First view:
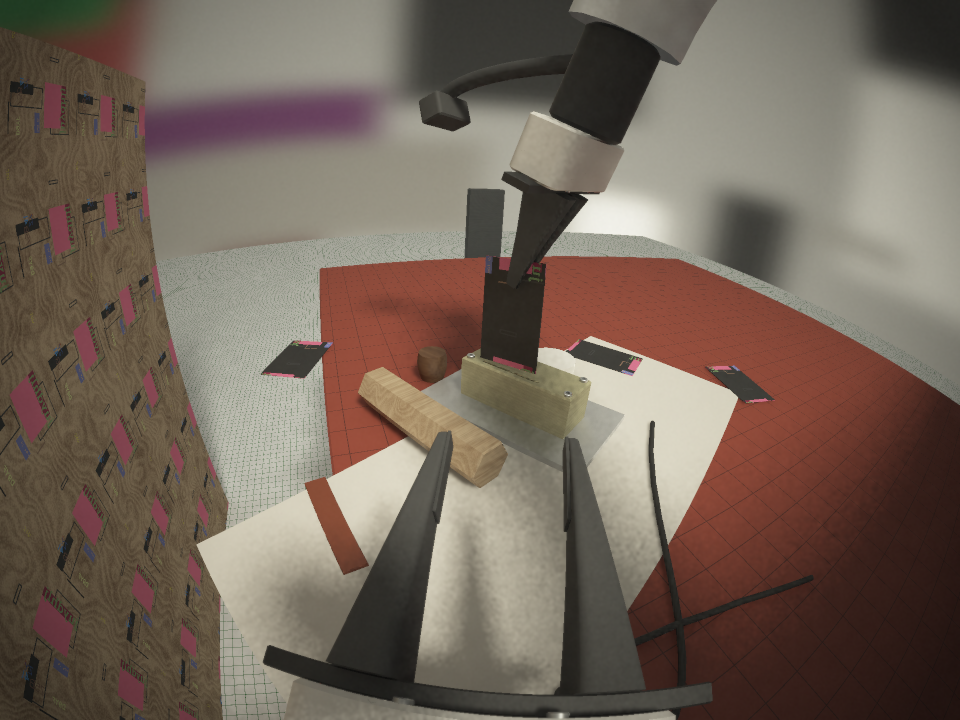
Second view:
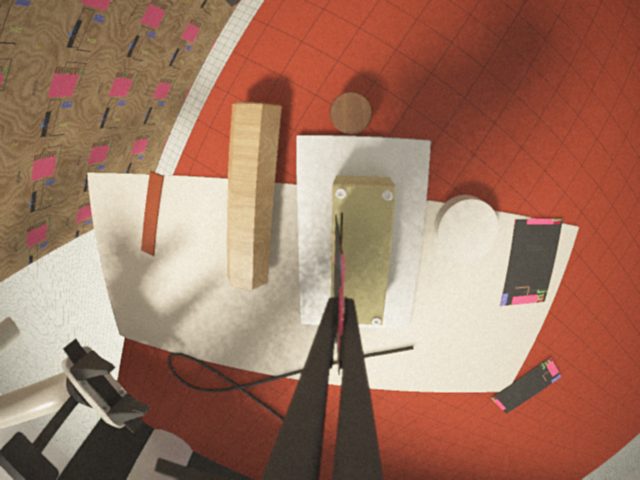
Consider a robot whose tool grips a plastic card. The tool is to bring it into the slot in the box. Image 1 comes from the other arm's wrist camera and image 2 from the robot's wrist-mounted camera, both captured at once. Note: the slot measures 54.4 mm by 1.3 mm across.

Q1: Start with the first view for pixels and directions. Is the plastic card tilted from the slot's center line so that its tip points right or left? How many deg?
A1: right, 1 degree
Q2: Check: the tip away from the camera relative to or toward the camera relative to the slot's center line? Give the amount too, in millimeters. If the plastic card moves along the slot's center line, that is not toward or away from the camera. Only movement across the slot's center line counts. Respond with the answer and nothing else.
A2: toward, 2.6 mm
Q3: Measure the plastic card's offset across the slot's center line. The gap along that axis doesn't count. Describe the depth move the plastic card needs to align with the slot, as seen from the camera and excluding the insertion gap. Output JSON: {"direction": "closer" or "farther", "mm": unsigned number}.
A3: {"direction": "farther", "mm": 2.6}
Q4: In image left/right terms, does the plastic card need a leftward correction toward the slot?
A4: No
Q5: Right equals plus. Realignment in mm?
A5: 2.8 mm
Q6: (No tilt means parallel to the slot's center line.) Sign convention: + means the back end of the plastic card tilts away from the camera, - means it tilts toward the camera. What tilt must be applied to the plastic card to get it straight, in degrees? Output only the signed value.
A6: -7
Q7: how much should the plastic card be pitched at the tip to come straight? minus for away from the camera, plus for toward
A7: -7°
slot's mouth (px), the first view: (509, 371)
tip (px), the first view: (506, 365)
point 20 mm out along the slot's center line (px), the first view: (511, 349)
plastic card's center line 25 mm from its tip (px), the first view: (509, 335)
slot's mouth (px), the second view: (340, 251)
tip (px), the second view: (334, 254)
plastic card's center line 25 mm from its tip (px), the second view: (336, 268)
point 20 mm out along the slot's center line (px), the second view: (339, 264)
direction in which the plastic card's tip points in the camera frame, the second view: [0.01, -0.29, 0.96]
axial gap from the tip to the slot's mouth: 6.7 mm
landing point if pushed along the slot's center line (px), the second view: (335, 250)
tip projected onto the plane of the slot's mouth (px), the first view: (506, 372)
